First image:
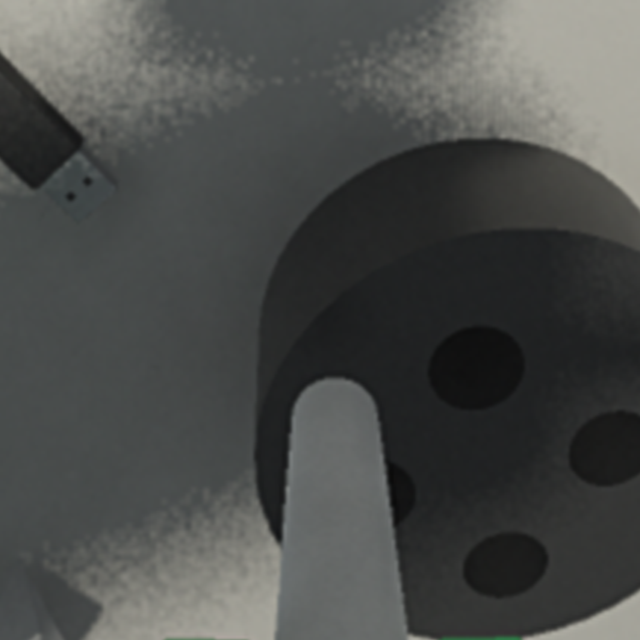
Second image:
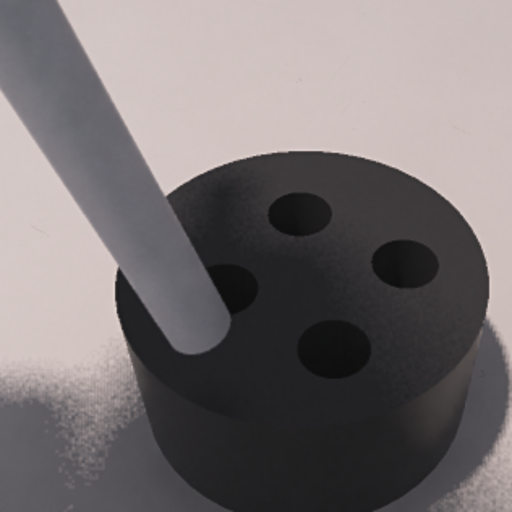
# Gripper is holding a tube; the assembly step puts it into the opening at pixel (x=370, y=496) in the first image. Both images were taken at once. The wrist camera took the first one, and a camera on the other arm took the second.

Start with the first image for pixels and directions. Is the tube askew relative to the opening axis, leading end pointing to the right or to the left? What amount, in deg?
1° right

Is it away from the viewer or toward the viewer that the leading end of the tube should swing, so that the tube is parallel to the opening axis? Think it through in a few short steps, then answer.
If it were straight, the tube would be seen about 33° from end-on
It's seen about 19° from end-on
Its back end leans 33 - 19 = 14° toward the viewer, so its leading end points away from the viewer
So: toward

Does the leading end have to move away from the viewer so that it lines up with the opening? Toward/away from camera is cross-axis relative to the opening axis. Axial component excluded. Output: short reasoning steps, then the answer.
The first image: leading end at [334, 417], opening at [370, 496]
The second image: leading end at [201, 329], opening at [334, 348]
Let g be the gap along the axis, d the offset away from the first image's camera, and s the offset to the right in the first image
s ≈ -5.1 mm
In the first image it looks -14.3 mm out along the axis: 0.6 g + 0.8 d + 0.01 s = -14.3
In the second image it looks -29.8 mm across the axis (right is positive): 0.99 d - 0.1 s = -29.8
Solving: g = 17.1 mm, d = -30.6 mm
So: yes
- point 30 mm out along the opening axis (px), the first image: [381, 597]
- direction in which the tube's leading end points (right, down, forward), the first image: [0.00, -0.23, 0.97]
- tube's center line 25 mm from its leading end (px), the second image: [156, 256]
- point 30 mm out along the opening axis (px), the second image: [335, 264]
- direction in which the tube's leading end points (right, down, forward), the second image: [0.21, 0.61, 0.76]
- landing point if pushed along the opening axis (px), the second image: [209, 374]
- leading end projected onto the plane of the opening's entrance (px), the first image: [331, 367]
